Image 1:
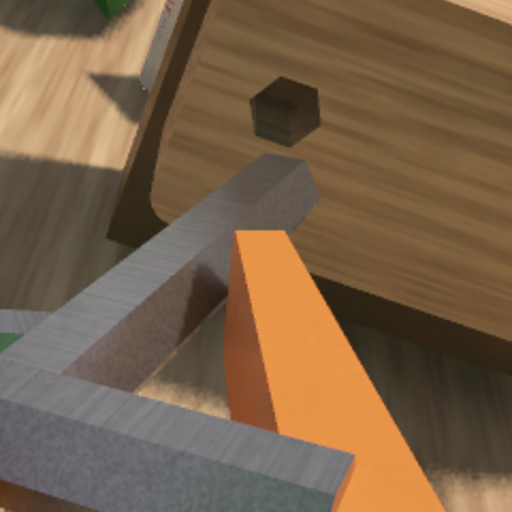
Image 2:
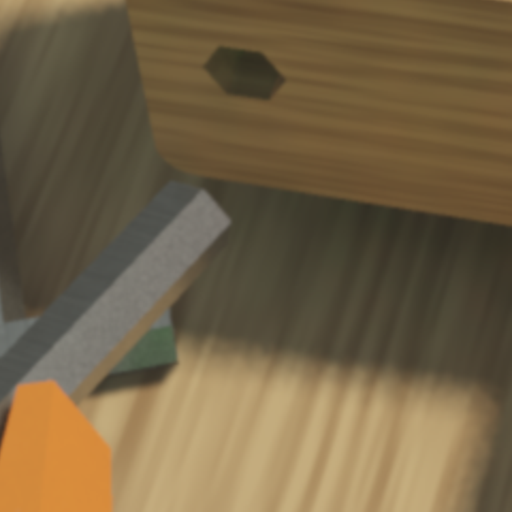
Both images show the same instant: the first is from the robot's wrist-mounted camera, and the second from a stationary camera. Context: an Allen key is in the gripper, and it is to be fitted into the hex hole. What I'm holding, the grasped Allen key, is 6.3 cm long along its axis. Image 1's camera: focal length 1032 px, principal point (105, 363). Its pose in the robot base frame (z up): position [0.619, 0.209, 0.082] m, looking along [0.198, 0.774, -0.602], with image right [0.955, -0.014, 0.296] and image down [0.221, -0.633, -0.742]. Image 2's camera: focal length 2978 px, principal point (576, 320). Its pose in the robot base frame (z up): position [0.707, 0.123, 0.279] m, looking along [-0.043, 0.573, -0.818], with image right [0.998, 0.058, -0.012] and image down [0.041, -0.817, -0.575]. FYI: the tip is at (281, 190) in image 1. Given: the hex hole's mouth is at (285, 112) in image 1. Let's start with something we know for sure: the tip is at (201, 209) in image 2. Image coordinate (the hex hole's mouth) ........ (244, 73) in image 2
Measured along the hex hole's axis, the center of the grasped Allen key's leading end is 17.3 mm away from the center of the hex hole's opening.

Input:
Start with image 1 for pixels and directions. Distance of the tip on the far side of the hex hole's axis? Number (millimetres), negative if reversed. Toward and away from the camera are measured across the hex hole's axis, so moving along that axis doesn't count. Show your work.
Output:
Image 1: tip at (281, 190), hex hole at (285, 112)
Image 2: tip at (201, 209), hex hole at (244, 73)
Let g be the gap along the axis, d the offset away from image 1's camera, and s the offset to the right in image 1
s ≈ -0.6 mm
In image 1 it looks 8.1 mm out along the axis: 0.39 g + 0.92 d + 0.01 s = 8.1
In image 2 it looks 14.7 mm out along the axis: 0.8 g + 0.44 d - 0.4 s = 14.7
Solving: g = 17.3 mm, d = 1.5 mm
Answer: 1.5

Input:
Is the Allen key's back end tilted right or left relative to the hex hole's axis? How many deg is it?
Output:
Left, 17°

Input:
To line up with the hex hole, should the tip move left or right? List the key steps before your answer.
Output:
Tip at (281, 190), hex hole at (285, 112)
Gap along the axis ≈ 17.3 mm
Pushed straight in, it lands at (280, 124)
Its miss has a component of 5.4 px left
Scale that way ≈ 8.4 px/mm
Offset = 5.4 / 8.4 = 0.6 mm
Answer: Right

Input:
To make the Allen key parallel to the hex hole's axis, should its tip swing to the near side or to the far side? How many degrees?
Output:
Near side, 13°

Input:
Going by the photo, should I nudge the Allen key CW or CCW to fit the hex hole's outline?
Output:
Nudge it 17° CW.

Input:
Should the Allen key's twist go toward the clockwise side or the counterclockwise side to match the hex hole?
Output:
clockwise

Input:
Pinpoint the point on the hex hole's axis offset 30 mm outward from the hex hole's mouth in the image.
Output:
(289, 236)

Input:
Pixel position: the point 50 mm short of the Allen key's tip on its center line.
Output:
(72, 377)

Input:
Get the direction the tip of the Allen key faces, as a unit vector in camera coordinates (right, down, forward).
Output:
[0.43, -0.39, 0.81]

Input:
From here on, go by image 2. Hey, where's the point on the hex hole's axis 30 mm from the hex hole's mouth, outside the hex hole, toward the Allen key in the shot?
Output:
(165, 299)

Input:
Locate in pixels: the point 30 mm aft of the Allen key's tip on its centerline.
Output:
(18, 404)

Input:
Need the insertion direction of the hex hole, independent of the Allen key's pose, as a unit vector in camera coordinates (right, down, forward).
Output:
[0.20, -0.80, 0.56]

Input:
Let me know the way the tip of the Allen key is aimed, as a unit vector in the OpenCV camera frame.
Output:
[0.53, -0.65, 0.54]

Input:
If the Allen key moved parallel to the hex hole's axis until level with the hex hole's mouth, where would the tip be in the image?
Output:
(246, 83)
